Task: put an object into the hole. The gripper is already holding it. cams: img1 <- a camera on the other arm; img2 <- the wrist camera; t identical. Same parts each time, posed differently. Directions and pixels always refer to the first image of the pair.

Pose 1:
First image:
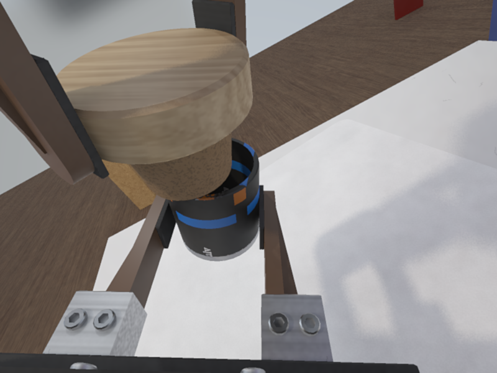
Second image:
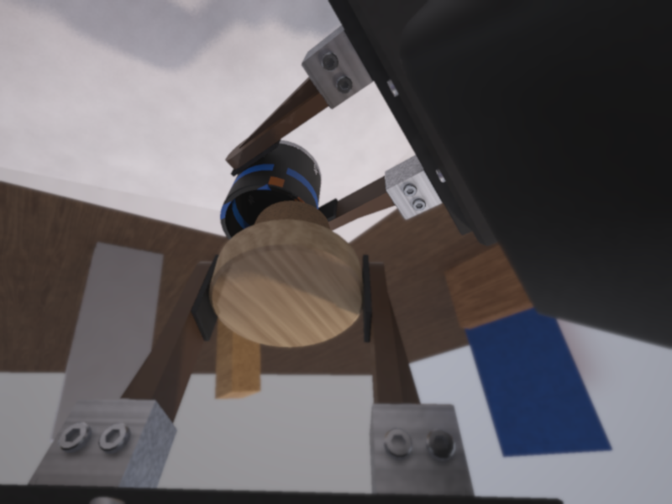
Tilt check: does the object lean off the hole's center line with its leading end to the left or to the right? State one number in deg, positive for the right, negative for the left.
4
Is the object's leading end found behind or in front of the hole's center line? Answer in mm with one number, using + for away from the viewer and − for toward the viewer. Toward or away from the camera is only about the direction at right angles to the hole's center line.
-7.7
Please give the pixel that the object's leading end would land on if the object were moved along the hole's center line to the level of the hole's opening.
(192, 180)
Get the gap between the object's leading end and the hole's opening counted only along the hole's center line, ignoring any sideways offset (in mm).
5.6

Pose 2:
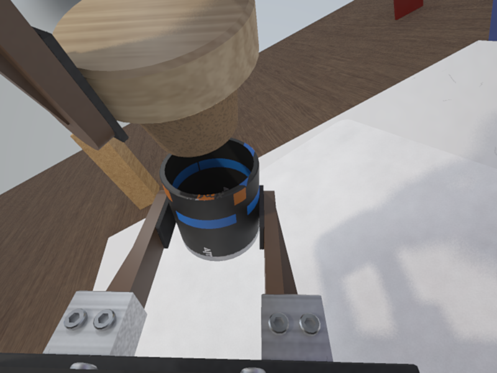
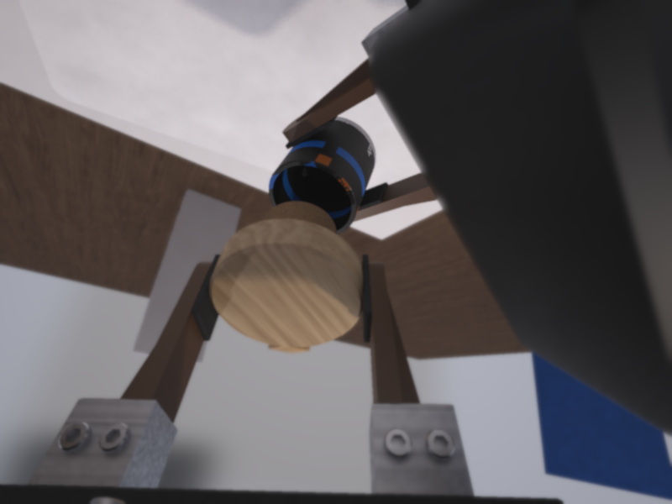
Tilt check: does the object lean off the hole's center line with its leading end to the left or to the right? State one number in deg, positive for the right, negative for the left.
8
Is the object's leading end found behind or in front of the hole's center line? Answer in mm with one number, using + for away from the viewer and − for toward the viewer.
1.6
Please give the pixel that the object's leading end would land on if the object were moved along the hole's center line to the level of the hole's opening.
(203, 161)
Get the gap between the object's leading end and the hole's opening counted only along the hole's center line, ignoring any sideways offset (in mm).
15.9

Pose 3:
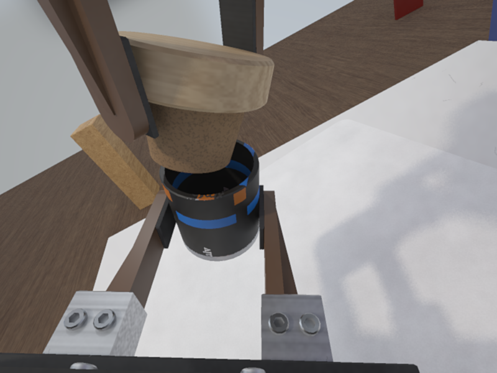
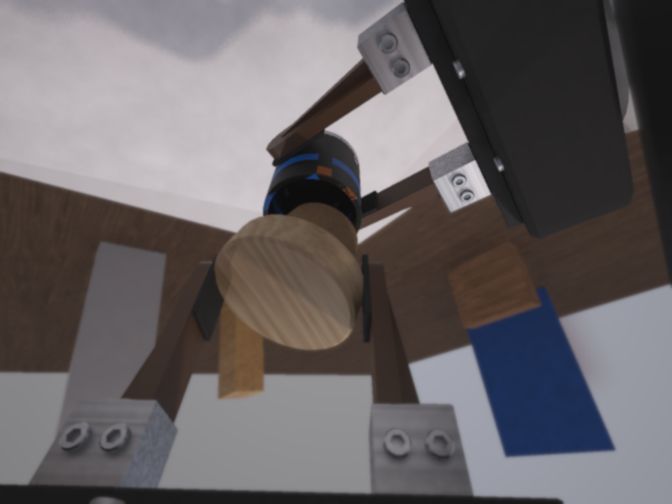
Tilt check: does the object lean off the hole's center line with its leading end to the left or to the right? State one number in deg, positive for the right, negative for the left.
-14
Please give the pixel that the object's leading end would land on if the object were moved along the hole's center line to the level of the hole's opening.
(194, 164)
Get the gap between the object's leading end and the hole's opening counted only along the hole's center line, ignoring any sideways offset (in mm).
4.6

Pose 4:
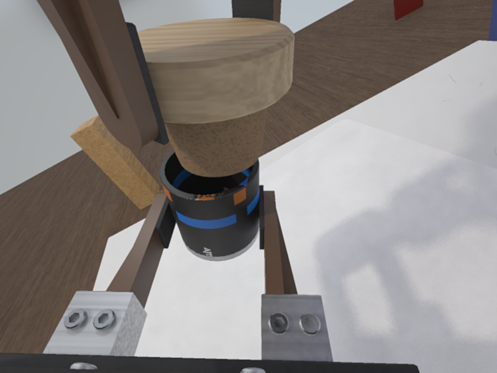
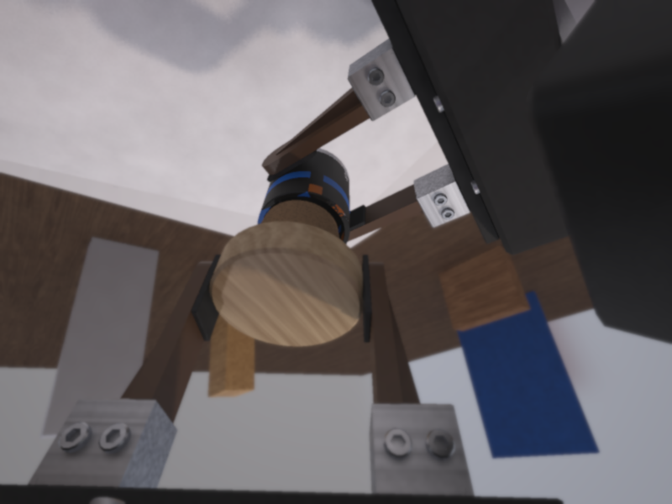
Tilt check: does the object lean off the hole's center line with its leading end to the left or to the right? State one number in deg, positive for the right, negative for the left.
1
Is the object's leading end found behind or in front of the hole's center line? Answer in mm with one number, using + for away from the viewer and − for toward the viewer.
-4.4
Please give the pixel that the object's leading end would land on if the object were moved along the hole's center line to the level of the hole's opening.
(222, 168)
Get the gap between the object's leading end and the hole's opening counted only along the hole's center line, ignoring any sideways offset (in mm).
8.1
